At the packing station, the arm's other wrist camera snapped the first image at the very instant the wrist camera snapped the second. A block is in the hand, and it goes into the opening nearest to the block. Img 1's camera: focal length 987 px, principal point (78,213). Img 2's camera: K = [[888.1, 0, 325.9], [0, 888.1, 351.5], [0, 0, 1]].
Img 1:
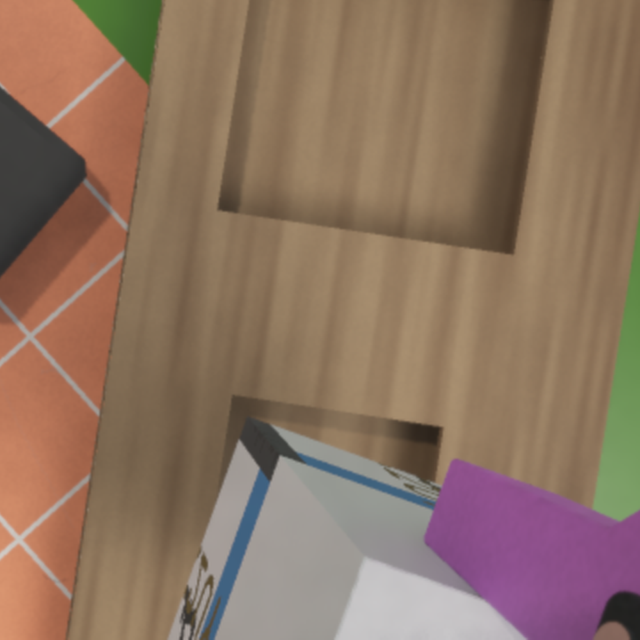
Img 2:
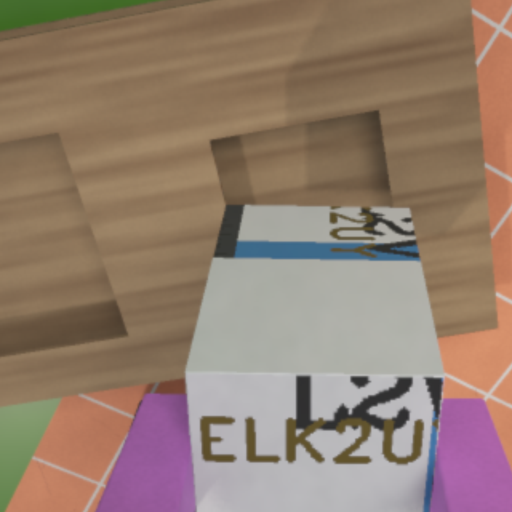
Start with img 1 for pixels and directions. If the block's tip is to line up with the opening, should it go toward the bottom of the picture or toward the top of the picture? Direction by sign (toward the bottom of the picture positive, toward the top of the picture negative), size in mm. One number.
+0.8
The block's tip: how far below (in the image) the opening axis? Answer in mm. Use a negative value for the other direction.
-0.8
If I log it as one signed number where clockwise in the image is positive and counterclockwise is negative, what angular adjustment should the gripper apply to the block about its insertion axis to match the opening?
-11°
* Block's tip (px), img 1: (320,570)
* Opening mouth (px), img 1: (321,515)
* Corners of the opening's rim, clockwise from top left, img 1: (232,394), (443,426), (411,637), (200,604)
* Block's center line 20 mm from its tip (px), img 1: (356,624)
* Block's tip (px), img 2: (316,287)
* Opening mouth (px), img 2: (309,204)
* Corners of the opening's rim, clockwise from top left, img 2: (209,140), (379,109), (401,264), (246,289)
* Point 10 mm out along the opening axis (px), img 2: (309,221)
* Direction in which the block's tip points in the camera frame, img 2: [0.00, -0.53, 0.85]
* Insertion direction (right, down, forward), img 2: [-0.02, -0.53, 0.85]
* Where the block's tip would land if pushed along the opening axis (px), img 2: (315,231)
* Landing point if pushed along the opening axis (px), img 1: (283,511)
